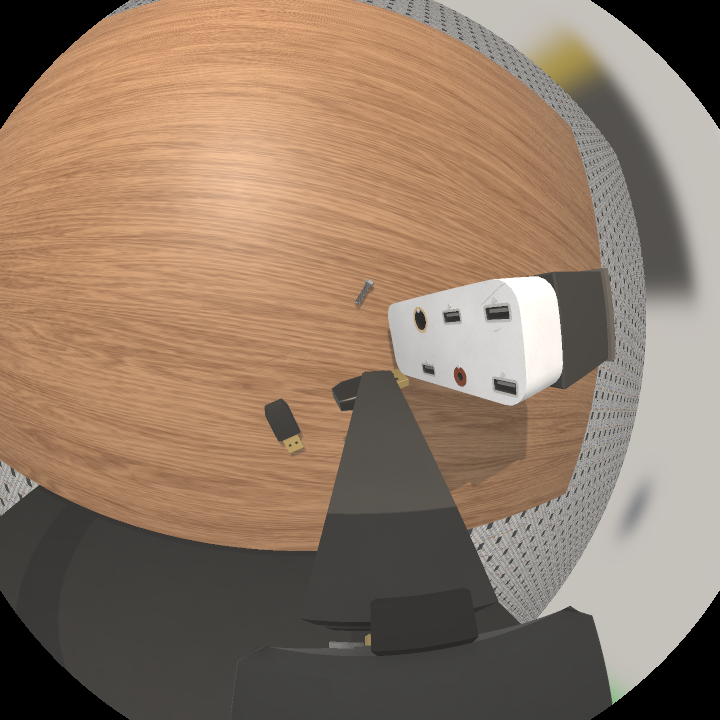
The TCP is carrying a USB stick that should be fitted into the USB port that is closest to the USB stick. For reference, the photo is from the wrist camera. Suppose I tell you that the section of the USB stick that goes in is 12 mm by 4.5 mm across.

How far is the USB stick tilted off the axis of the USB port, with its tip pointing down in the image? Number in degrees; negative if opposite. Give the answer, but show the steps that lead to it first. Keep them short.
Tip at (403, 376)
30 mm back along its center line: (352, 393)
If it were straight, that would be at (352, 391)
The difference has a component of 2.8 px down in the image
At about 1.93 px/mm, that's 2.8 / 1.93 = 1.5 mm
Its rear end leans asin(1.5 / 30) = 3° that way, so its tip points up in the image
Final answer: -3
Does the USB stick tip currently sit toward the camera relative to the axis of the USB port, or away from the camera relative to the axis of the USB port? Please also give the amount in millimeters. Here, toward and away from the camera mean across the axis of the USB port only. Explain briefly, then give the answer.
Tip at (403, 376), USB port at (428, 369)
Gap along the axis ≈ 16.5 mm
Pushed straight in, it lands at (428, 369)
Its miss has a component of 0.0 px toward the camera
Scale that way ≈ 0.85 px/mm
Offset = 0.0 / 0.85 = 0.0 mm
Final answer: 0.0 mm
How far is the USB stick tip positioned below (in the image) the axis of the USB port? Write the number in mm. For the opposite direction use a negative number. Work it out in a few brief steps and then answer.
Tip at (403, 376), USB port at (428, 369)
Gap along the axis ≈ 16.5 mm
Pushed straight in, it lands at (428, 369)
Its miss has a component of 0.0 px down in the image
Scale that way ≈ 1.74 px/mm
Offset = 0.0 / 1.74 = 0.0 mm
Final answer: 0.0
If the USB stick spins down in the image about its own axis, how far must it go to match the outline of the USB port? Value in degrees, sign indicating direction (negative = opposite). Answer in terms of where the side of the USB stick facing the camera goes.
-22
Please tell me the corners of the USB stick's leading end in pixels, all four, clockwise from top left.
(398, 368), (409, 378), (409, 385), (398, 375)
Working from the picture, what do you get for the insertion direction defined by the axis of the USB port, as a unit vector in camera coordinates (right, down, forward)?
[0.94, -0.23, 0.27]
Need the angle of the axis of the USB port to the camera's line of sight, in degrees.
61
